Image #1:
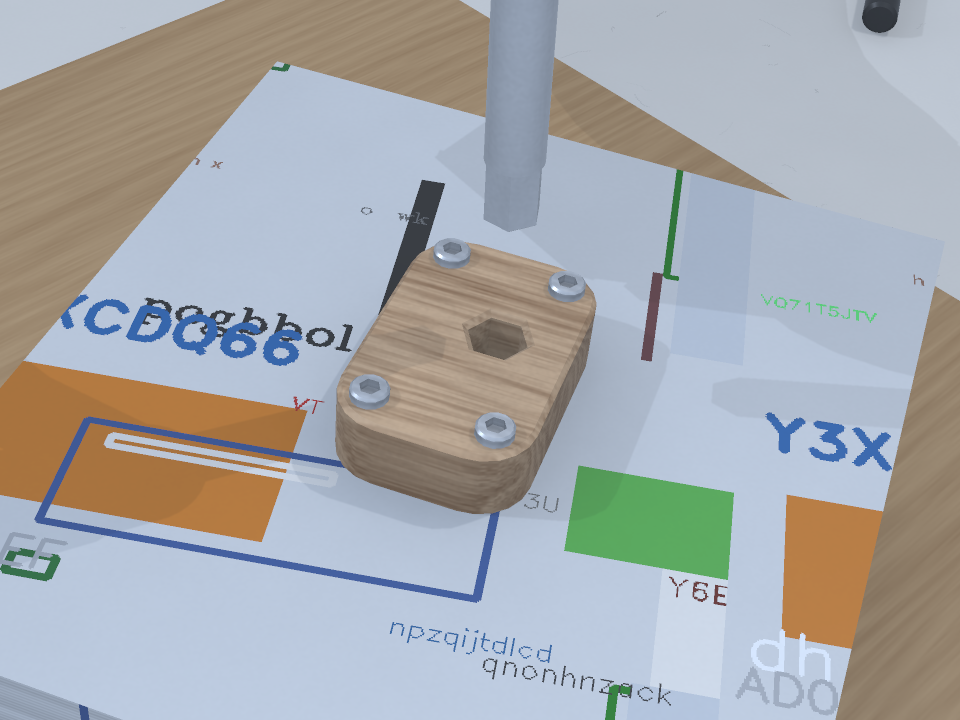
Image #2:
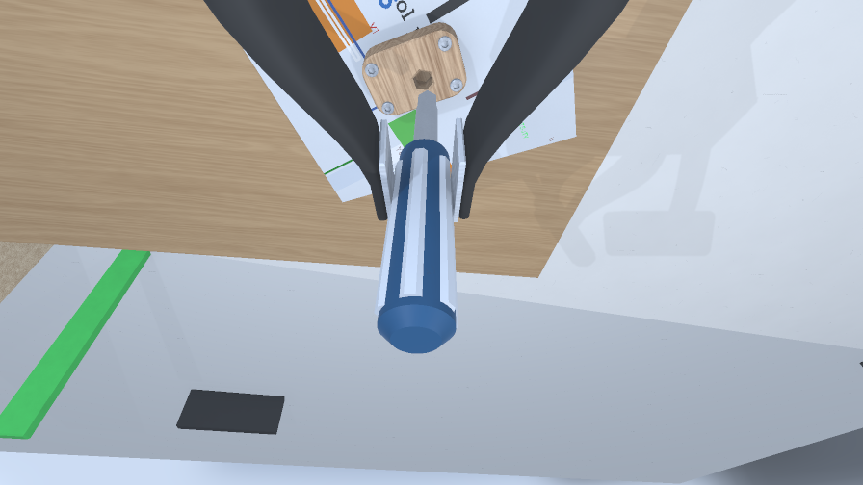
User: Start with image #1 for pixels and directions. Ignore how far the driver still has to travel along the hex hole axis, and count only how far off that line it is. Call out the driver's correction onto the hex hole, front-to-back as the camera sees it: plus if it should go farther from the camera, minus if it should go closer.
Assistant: -2.0 mm

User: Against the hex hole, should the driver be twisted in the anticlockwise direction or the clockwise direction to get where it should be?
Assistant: anticlockwise

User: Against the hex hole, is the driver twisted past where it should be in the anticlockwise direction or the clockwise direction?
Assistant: clockwise

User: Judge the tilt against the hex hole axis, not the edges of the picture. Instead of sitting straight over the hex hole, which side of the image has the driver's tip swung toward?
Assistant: Right

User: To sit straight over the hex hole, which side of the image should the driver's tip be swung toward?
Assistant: Left
